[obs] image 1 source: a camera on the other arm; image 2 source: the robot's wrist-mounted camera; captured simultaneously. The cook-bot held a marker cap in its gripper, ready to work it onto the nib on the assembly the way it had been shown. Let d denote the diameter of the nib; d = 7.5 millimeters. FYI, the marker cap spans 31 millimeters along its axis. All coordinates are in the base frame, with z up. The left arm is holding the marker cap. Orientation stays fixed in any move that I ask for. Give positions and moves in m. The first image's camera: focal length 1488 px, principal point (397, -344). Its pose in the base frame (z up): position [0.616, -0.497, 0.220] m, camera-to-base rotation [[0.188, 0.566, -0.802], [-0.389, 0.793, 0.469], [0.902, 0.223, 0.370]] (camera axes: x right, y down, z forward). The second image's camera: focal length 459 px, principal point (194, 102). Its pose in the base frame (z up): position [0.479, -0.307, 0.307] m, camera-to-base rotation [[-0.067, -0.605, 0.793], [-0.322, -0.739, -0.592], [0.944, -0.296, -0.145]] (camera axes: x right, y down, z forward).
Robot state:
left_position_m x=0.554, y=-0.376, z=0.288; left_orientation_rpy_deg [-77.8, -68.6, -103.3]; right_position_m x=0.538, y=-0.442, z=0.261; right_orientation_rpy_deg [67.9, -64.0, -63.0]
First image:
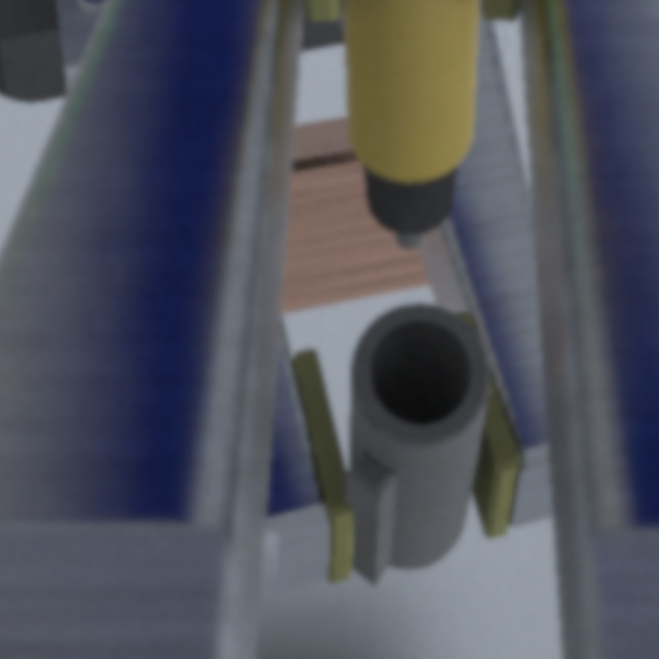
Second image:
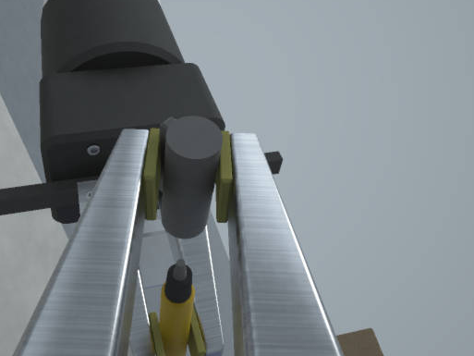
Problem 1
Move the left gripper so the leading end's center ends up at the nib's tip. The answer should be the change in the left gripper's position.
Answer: x=-0.004, y=-0.012, z=-0.005
